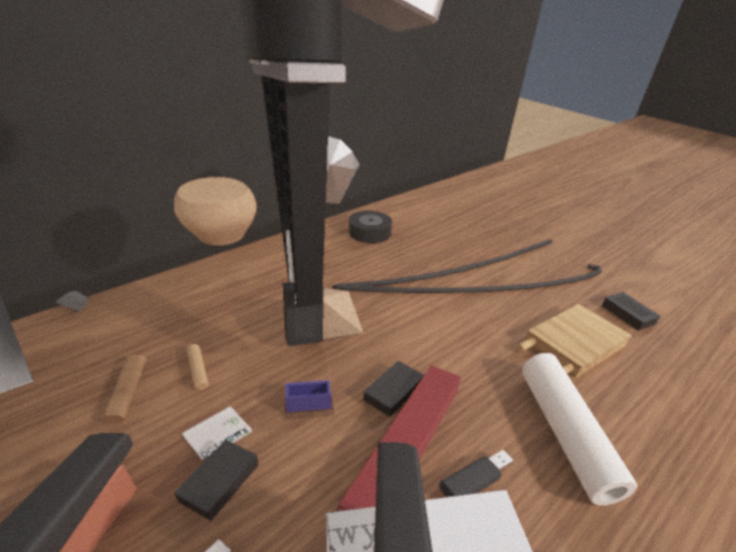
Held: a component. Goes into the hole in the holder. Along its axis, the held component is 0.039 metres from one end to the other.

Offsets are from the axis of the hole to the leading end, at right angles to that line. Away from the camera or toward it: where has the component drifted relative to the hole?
Away from it
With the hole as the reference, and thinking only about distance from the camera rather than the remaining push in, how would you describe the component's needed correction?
Closer to the camera
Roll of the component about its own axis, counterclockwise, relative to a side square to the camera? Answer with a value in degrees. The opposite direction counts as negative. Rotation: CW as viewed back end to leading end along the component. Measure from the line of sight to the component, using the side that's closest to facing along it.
13
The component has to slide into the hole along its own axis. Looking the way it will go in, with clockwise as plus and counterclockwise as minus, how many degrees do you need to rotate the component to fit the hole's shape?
+11°
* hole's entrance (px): (307, 388)
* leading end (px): (304, 340)
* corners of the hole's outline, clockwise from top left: (288, 384), (326, 381), (327, 392), (288, 395)
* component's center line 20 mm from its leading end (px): (303, 313)
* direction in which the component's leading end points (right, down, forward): [-0.08, 0.80, 0.59]
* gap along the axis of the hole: 25.2 mm
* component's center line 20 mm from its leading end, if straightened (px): (302, 312)
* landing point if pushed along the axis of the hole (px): (306, 372)
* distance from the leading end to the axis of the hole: 17.4 mm
